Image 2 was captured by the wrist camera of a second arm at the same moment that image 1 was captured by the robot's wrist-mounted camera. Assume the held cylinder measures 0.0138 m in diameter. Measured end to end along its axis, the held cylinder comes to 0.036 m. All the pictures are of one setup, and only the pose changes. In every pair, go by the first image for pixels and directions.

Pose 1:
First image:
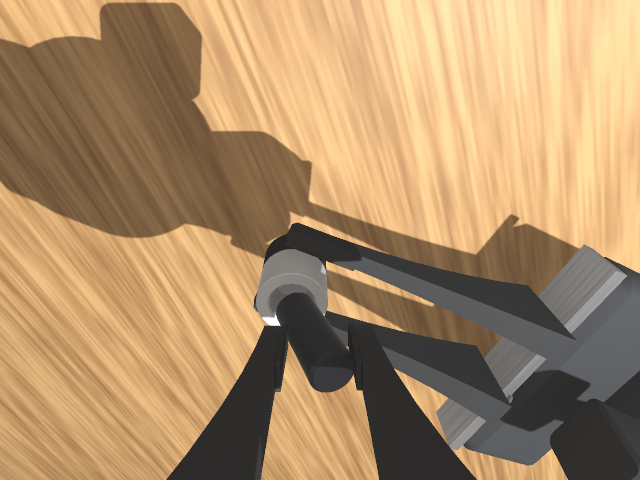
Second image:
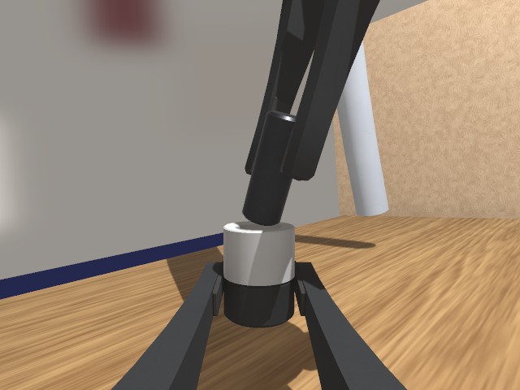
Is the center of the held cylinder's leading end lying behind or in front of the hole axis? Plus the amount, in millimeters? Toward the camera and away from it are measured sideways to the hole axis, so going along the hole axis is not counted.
In front, 0.1 mm
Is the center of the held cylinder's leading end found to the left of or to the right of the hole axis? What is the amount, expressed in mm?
Right, 1.1 mm
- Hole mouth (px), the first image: (291, 304)

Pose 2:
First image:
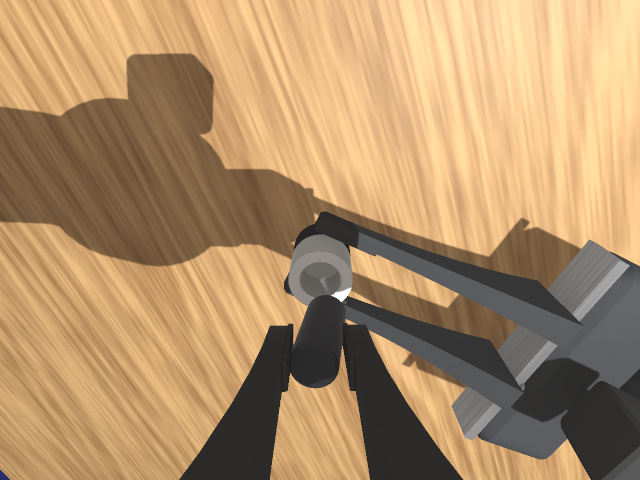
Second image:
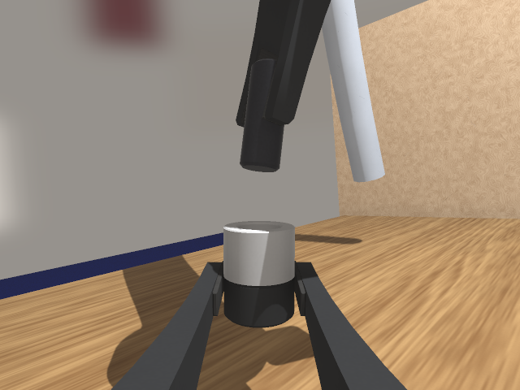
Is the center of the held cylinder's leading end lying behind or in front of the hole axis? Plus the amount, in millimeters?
Behind, 1.2 mm
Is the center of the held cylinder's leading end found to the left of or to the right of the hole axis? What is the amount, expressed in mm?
Right, 2.7 mm
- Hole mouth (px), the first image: (320, 281)

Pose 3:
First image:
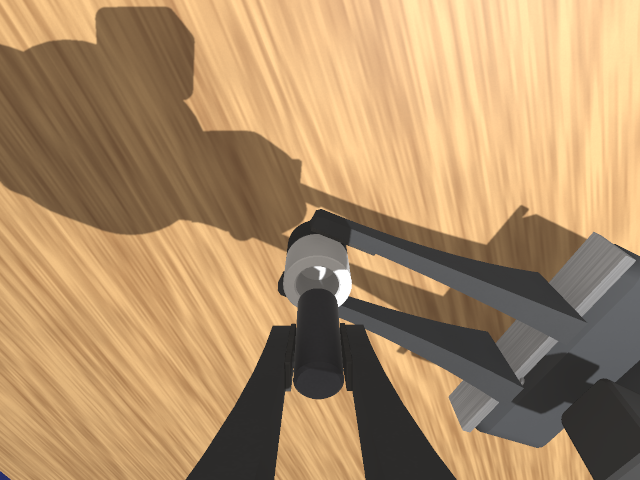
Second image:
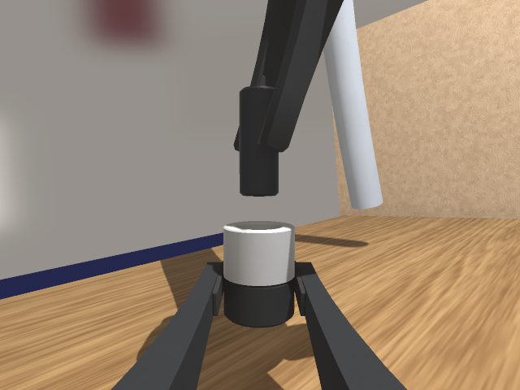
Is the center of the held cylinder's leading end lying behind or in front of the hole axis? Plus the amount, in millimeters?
0.0 mm
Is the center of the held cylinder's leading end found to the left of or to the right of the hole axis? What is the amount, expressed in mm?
0.0 mm
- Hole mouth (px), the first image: (317, 285)

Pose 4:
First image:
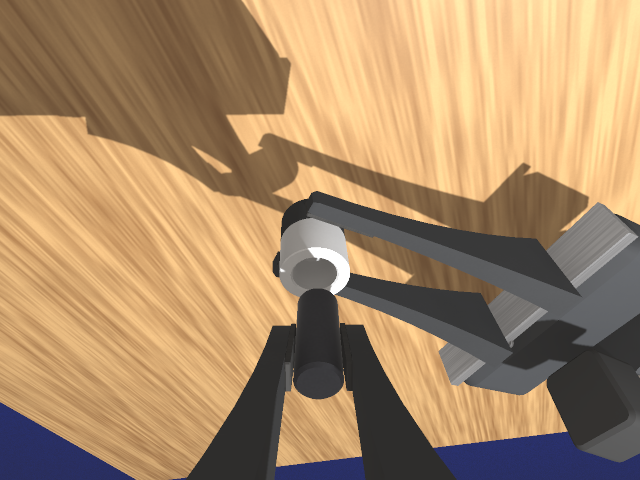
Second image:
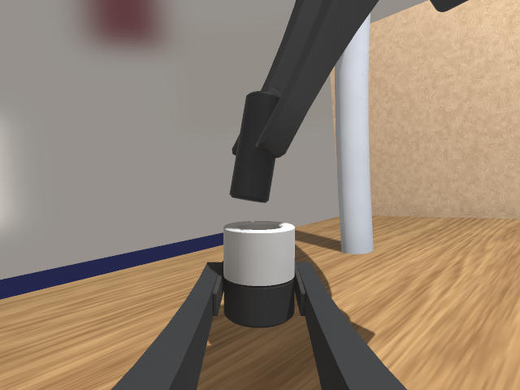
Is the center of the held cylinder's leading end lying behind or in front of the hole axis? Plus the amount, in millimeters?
Behind, 4.4 mm
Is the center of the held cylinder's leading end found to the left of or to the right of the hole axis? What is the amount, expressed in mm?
Right, 0.5 mm
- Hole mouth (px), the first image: (314, 275)

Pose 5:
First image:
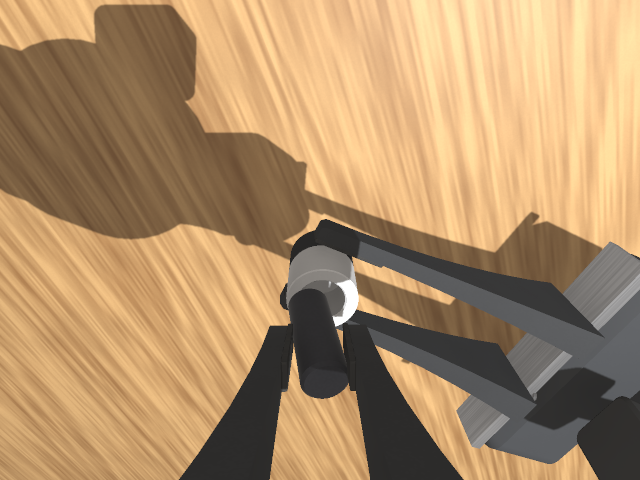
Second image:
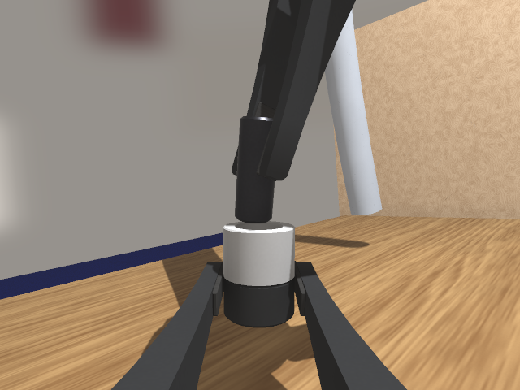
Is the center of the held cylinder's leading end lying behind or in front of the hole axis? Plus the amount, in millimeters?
In front, 0.1 mm
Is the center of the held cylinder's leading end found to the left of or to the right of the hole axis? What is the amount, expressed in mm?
Left, 5.1 mm
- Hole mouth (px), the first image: (322, 300)
